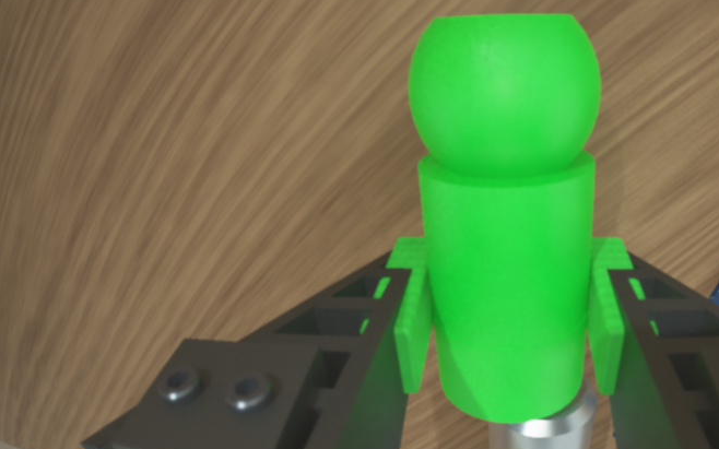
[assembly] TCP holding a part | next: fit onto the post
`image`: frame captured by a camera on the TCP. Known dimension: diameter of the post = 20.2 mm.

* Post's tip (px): [542, 388]

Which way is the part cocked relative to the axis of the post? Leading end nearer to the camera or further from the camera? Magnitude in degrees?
2° nearer

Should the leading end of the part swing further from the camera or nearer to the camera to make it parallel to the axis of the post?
Further

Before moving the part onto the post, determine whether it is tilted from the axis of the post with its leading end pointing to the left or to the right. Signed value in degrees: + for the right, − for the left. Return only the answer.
+1
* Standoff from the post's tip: 4.5 mm
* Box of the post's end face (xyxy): [498, 359, 587, 420]

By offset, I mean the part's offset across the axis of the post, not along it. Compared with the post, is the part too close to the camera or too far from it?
Too close

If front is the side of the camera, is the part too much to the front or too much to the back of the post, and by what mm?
Too much to the front, 1.2 mm.
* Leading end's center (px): [511, 373]
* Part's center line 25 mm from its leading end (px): [508, 243]
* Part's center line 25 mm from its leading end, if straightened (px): [511, 245]
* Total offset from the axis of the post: 5.8 mm
